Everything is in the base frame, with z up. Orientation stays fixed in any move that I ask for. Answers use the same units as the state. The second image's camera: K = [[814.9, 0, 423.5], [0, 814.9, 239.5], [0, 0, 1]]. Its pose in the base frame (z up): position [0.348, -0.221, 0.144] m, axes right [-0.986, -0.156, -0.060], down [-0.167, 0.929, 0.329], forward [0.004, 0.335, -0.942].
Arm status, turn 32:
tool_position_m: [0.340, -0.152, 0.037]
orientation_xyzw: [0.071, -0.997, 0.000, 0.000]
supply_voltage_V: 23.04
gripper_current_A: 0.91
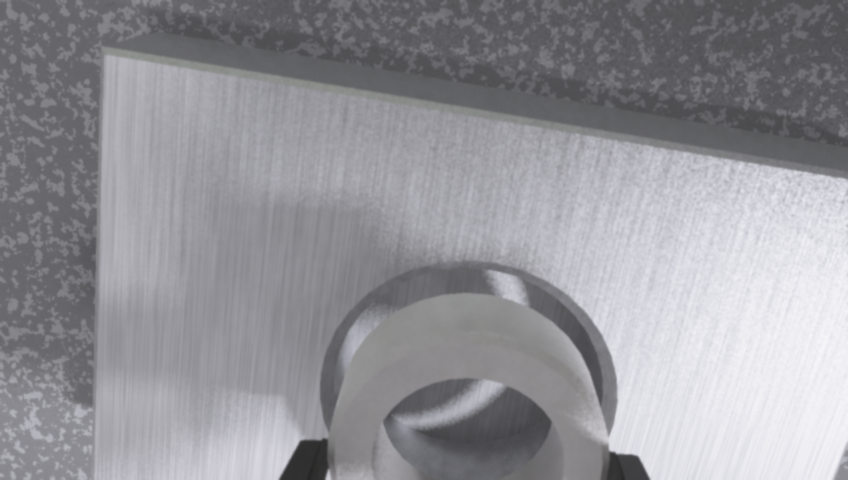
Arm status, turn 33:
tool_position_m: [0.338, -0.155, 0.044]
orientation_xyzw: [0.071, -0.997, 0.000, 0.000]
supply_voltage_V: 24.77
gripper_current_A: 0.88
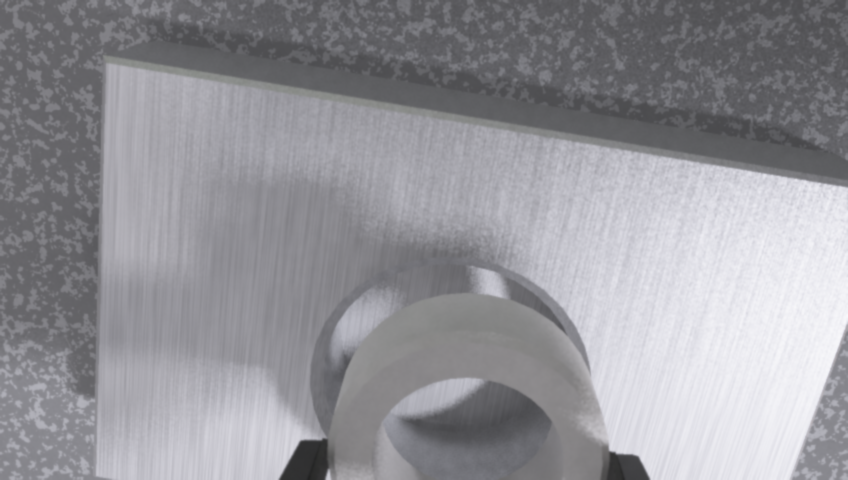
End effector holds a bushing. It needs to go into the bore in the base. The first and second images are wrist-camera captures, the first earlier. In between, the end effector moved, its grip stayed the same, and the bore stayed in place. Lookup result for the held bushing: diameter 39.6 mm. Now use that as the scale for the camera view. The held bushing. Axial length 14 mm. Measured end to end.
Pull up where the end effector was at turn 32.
[0.340, -0.152, 0.037]
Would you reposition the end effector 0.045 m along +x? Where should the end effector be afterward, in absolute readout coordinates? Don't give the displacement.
[0.383, -0.155, 0.044]
